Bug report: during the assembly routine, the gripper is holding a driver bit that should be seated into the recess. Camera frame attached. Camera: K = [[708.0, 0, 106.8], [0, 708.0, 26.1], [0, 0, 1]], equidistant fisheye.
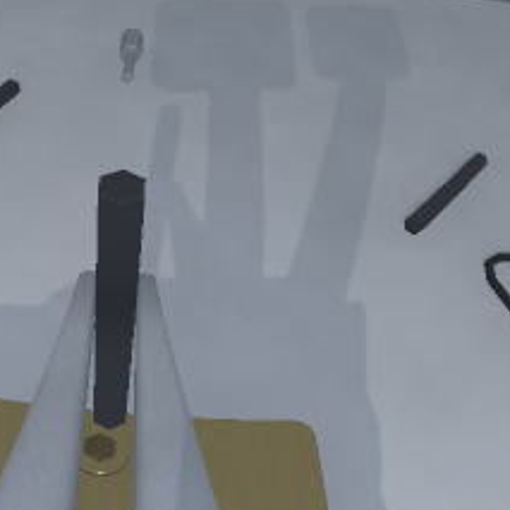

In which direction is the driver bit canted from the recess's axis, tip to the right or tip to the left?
Right

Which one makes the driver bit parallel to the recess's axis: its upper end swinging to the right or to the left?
Right

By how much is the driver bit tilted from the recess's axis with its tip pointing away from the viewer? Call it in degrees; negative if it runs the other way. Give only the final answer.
5

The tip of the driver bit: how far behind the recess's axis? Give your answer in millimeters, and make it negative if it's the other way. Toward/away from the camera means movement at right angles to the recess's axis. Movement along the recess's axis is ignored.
2.1

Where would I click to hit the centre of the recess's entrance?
[100, 447]

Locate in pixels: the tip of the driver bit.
[109, 415]

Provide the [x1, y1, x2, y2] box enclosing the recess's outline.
[83, 433, 116, 461]

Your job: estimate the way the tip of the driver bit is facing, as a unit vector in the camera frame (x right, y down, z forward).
[-0.02, 0.87, 0.50]

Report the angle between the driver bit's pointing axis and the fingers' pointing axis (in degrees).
72

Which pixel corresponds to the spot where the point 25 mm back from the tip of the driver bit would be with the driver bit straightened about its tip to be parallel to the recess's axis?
[121, 359]

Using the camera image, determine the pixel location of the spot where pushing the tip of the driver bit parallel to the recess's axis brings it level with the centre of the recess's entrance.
[104, 441]

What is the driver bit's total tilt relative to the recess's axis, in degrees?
6
